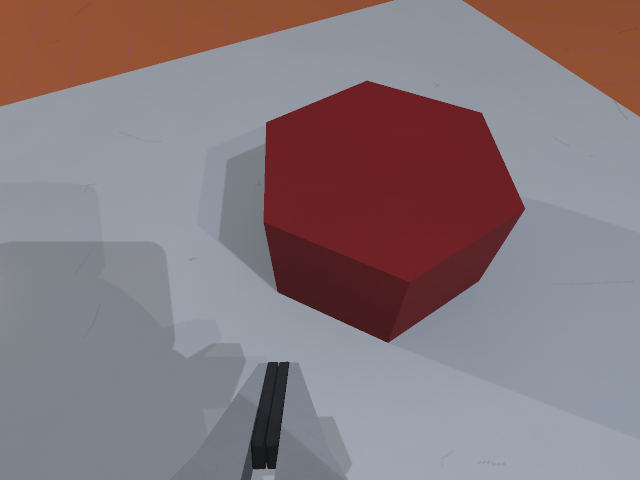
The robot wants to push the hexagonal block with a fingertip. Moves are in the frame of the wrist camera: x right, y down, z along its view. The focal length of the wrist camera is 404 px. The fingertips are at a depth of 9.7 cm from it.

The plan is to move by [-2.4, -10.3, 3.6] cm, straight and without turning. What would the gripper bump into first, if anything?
Nothing
